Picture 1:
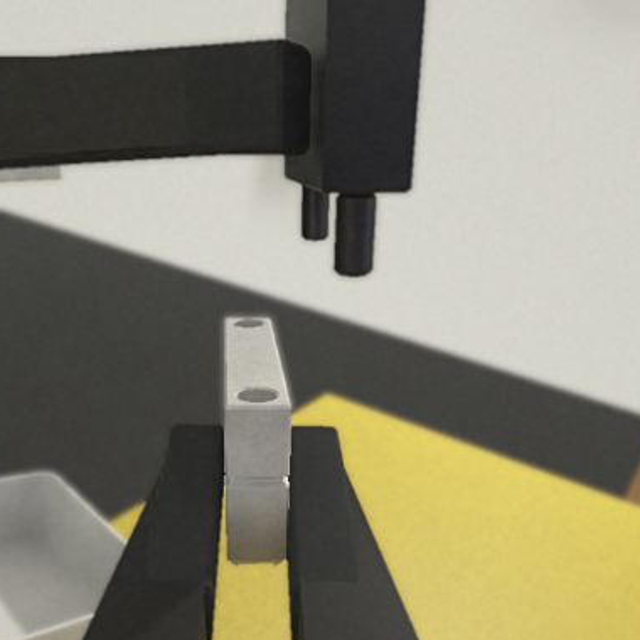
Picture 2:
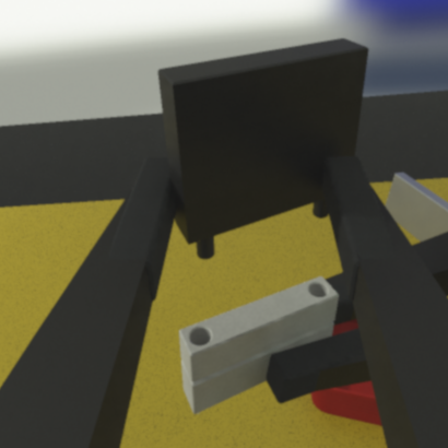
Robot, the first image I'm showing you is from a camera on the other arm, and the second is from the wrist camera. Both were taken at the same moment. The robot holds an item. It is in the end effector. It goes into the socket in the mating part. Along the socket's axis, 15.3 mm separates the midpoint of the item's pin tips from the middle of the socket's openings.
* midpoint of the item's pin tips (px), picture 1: [330, 254]
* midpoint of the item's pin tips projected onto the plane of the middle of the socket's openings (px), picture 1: [324, 365]
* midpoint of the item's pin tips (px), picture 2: [266, 233]
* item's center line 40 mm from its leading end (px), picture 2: [268, 88]

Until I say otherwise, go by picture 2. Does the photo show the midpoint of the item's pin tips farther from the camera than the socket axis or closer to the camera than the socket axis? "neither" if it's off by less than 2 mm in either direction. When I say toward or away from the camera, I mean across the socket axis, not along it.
farther

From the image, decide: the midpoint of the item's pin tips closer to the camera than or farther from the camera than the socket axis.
farther

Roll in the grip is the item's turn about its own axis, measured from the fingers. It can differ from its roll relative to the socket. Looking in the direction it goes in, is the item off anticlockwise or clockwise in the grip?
anticlockwise

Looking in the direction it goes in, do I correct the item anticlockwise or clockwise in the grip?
clockwise

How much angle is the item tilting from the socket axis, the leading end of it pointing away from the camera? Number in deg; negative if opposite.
2

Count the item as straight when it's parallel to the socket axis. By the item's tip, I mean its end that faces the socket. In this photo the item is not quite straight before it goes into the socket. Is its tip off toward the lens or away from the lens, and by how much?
Away from the lens, 2°
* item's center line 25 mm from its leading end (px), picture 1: [337, 35]
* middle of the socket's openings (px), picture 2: [262, 311]
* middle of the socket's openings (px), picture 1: [251, 353]
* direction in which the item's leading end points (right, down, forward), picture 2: [0.01, 0.86, 0.51]
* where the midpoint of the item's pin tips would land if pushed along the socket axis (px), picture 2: [264, 277]
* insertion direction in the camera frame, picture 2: [-0.02, 0.88, 0.48]
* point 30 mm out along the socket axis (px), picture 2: [268, 214]
